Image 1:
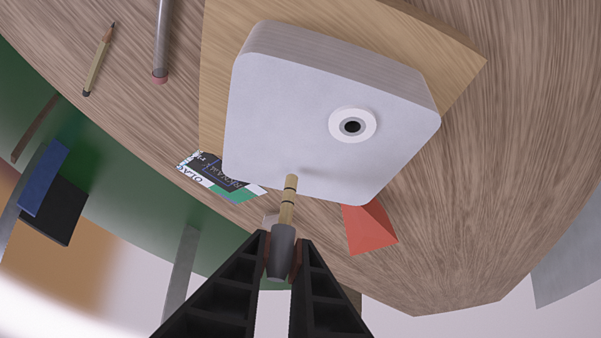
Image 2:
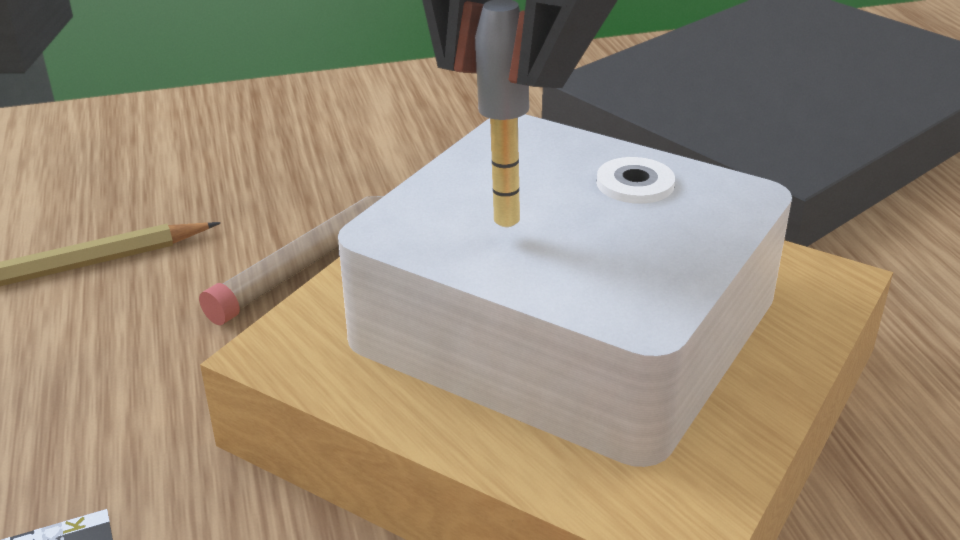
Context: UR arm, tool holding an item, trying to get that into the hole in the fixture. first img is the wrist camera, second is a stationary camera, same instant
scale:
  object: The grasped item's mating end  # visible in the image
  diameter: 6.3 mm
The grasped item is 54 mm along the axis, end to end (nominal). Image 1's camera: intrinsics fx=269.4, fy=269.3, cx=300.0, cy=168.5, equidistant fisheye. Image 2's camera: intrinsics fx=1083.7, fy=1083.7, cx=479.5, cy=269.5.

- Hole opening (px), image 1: (352, 126)
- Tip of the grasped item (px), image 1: (292, 176)
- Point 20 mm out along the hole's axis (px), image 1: (355, 164)
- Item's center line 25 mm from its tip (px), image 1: (285, 219)
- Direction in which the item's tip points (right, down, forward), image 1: [0.11, -0.79, 0.60]
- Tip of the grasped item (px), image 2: (506, 222)
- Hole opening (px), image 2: (635, 175)
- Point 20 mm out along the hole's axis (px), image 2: (642, 106)
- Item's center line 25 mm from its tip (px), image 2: (504, 128)
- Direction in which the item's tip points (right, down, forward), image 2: [0.04, 0.83, 0.55]
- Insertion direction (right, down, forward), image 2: [0.01, 0.82, 0.57]
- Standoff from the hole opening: 2 mm
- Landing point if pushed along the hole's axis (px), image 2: (506, 231)
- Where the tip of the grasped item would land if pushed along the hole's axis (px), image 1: (292, 172)
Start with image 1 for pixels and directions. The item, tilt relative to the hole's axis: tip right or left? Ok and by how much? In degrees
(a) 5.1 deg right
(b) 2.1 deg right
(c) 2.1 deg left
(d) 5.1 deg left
b
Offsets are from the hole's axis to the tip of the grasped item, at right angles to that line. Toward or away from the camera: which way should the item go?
Toward the camera
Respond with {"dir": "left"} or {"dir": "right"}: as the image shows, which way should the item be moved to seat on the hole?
{"dir": "right"}
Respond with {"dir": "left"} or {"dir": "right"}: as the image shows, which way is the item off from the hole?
{"dir": "left"}
